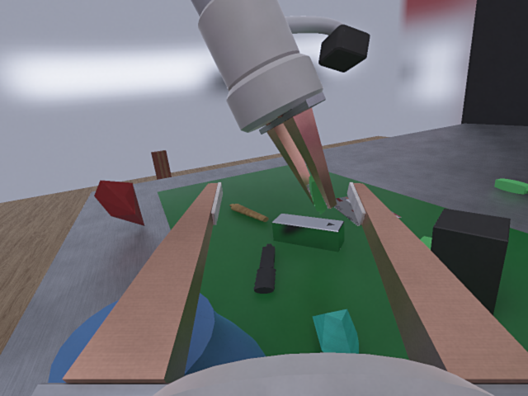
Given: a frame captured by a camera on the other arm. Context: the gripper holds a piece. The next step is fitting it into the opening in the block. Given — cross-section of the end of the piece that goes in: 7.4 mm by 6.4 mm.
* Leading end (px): (321, 212)
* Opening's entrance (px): (330, 224)
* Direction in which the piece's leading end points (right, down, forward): [0.24, 0.78, 0.58]
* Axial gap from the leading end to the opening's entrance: 9.9 mm
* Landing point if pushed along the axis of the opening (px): (321, 221)
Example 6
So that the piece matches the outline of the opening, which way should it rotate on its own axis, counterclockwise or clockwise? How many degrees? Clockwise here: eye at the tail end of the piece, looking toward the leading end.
Hard to tell from this view: somewhere between 44° clockwise and 16° counterclockwise. I'd look again from closer, or from another side.
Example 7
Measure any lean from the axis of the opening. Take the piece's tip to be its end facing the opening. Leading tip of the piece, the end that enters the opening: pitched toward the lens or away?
Away
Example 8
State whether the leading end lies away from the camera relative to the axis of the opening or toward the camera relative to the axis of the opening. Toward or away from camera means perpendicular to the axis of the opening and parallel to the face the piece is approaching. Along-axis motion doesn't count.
Away
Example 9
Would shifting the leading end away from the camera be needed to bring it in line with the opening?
No
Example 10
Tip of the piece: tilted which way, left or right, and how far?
6° to the right
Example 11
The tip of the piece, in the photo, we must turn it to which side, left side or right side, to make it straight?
left
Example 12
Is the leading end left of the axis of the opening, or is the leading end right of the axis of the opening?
Left
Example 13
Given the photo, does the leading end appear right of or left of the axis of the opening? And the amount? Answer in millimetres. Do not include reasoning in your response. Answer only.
Left, 8.0 mm
